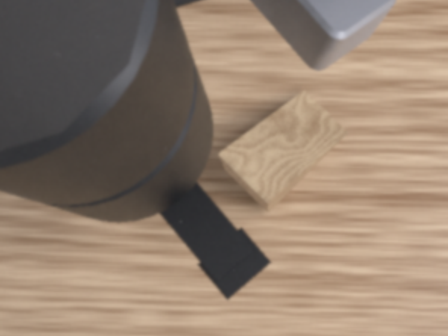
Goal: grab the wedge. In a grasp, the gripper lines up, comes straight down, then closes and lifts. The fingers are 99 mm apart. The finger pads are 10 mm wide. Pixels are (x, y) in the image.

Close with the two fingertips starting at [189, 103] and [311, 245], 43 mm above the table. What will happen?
It's held firmly, and lifts cleanly.
